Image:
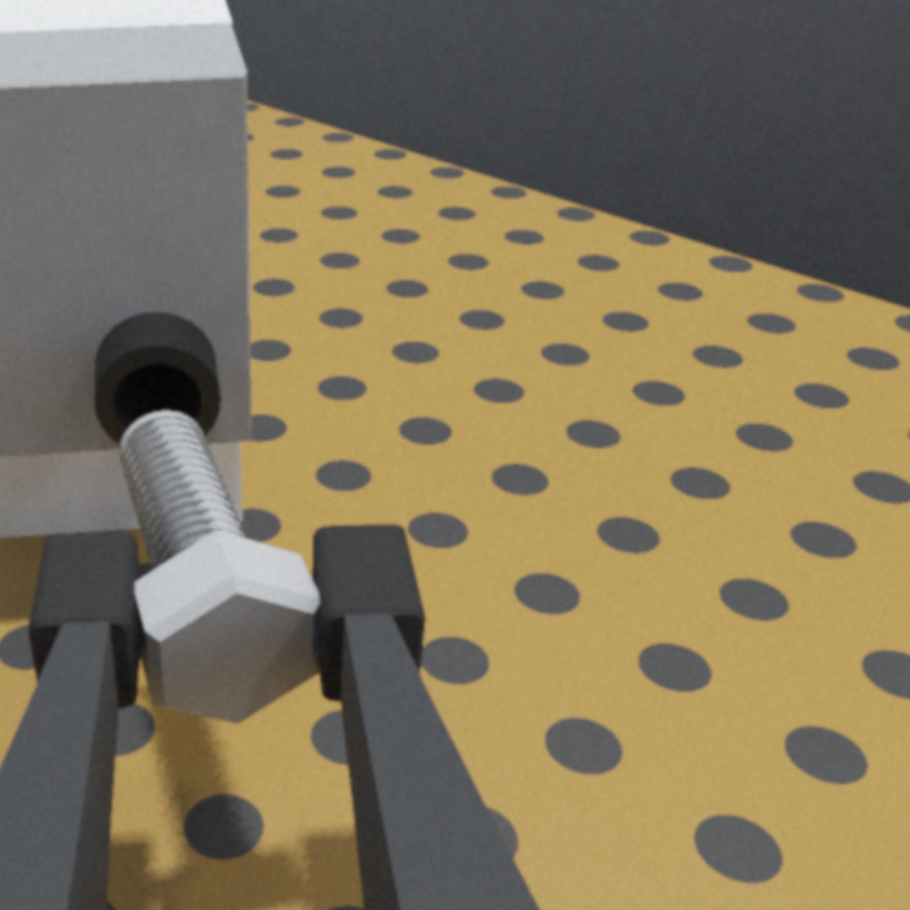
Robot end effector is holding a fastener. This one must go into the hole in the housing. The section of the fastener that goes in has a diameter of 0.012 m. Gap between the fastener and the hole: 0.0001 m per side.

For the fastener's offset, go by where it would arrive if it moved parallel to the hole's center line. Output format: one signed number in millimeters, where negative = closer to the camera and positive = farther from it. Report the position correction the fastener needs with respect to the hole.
-3

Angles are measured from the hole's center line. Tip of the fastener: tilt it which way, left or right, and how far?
9° to the right
